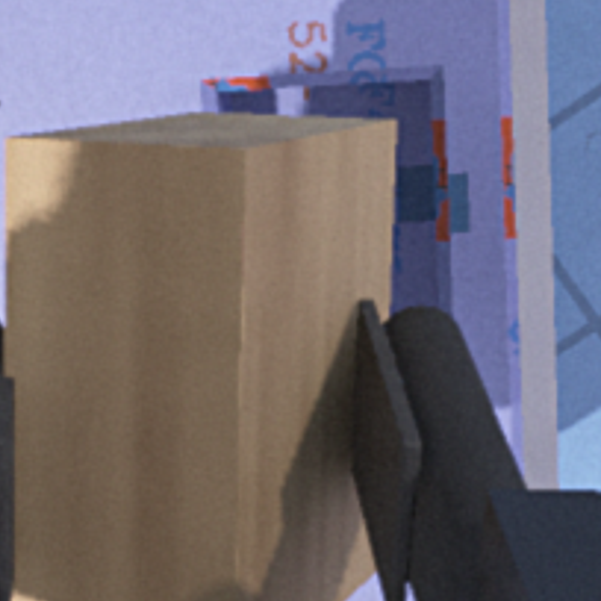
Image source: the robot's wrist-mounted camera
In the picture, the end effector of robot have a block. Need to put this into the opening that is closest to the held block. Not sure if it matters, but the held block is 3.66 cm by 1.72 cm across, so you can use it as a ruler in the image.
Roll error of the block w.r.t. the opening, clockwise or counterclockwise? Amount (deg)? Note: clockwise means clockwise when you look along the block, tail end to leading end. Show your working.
Across its leading end, its midline runs from x=281, y=555 to x=292, y=115
Matched to the opening, that would run from x=297, y=556 to x=276, y=115
So it's rolled about 4° clockwise
Final answer: 4° clockwise
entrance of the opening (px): x=330, y=297
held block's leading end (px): x=286, y=340
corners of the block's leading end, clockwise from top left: x=194, y=111, x=396, y=119, x=380, y=569, x=186, y=541
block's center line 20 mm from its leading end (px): x=191, y=386
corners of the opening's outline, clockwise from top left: x=214, y=92, x=429, y=80, x=446, y=500, x=237, y=502
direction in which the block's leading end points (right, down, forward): [0.42, -0.15, 0.89]
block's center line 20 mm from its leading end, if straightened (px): x=253, y=390
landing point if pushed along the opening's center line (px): x=314, y=298
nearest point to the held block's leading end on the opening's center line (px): x=305, y=339
